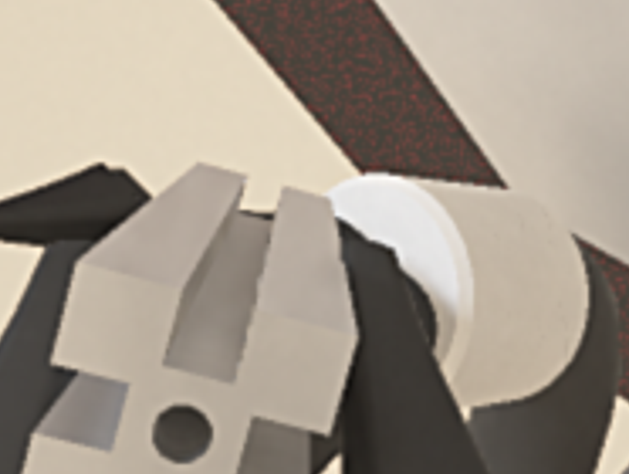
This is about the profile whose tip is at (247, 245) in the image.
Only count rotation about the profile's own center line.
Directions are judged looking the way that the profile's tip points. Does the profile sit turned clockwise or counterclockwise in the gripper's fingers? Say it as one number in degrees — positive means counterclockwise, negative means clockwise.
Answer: -15.9
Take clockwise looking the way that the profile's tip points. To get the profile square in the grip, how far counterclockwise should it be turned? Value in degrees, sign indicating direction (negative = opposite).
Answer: 15.9
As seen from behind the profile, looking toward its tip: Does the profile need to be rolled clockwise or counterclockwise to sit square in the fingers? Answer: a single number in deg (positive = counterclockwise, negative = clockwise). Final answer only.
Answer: 15.9
